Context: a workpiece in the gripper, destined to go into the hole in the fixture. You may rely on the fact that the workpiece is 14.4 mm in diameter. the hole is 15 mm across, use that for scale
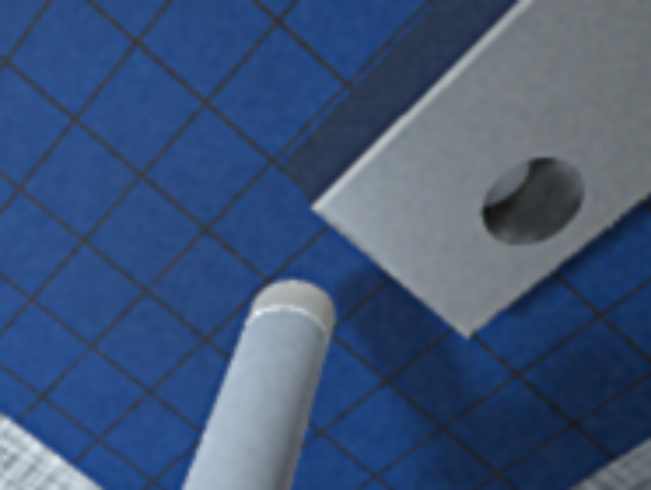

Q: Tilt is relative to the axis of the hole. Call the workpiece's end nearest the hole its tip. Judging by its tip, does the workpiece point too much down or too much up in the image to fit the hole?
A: up

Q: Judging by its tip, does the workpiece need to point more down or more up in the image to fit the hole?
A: down

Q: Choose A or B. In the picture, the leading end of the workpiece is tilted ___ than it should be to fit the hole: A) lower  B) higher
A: B

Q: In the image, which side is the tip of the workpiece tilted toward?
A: Right

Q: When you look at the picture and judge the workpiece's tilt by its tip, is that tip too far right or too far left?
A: The tip is too far right.

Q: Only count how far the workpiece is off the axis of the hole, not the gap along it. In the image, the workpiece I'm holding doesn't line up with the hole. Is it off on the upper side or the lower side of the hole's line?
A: lower

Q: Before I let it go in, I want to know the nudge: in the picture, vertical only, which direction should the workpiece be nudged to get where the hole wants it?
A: Up

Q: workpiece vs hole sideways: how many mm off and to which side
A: 34.0 mm, left

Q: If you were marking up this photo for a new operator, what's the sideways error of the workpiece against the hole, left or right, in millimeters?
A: Left, 34.0 mm

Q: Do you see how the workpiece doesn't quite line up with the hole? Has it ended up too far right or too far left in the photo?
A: It's ended up too far left.
